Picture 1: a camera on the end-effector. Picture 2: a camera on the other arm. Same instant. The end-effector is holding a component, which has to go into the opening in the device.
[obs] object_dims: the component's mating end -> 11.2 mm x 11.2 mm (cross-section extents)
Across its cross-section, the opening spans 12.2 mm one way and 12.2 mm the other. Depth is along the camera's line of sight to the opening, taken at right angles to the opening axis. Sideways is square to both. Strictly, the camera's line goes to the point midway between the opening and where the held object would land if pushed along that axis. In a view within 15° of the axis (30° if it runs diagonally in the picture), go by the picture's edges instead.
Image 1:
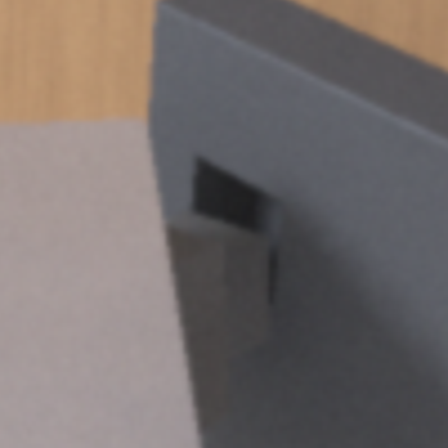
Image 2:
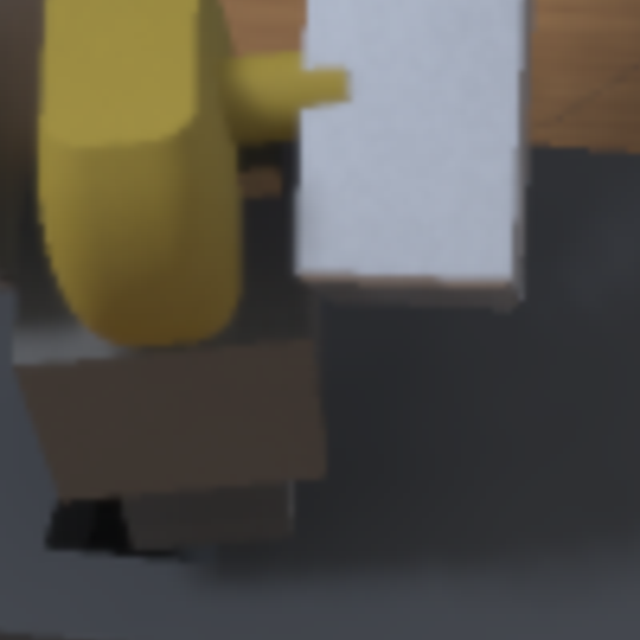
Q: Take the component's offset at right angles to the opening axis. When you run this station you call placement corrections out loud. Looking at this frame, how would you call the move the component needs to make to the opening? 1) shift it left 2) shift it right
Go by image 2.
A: 1
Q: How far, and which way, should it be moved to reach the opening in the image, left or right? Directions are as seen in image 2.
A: 4.8 mm left
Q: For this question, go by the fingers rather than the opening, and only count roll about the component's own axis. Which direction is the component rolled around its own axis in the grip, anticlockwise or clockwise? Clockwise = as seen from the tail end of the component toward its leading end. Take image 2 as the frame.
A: anticlockwise
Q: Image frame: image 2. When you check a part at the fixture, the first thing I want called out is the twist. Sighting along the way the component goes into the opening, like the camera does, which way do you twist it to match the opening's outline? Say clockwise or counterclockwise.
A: clockwise
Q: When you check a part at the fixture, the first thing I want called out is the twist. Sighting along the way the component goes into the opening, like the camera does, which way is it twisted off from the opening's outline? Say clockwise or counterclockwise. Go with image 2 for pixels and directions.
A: counterclockwise
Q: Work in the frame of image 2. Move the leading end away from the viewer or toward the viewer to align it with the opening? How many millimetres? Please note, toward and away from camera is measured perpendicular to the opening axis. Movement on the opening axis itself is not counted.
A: 1.0 mm away
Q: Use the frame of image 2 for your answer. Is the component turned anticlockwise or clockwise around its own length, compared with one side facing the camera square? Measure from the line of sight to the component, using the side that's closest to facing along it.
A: clockwise
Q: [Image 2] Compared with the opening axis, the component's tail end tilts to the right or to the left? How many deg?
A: 2.9° left
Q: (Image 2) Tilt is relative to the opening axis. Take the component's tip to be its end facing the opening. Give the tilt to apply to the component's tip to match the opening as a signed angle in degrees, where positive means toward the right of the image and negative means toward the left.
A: -2.9°
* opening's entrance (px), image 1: (234, 228)
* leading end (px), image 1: (230, 272)
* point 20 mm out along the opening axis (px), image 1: (88, 300)
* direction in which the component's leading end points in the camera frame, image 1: [0.68, -0.26, 0.69]
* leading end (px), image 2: (214, 487)
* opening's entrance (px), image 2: (145, 490)
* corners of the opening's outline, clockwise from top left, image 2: (80, 419), (245, 434), (213, 565), (42, 548)
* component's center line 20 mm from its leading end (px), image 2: (172, 287)
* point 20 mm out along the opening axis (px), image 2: (114, 292)
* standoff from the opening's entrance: 0.5 mm
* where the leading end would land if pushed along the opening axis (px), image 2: (214, 492)
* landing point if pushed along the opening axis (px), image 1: (233, 271)
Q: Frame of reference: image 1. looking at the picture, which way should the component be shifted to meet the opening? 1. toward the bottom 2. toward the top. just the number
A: 2
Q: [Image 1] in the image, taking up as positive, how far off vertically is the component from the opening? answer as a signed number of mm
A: -3.9 mm
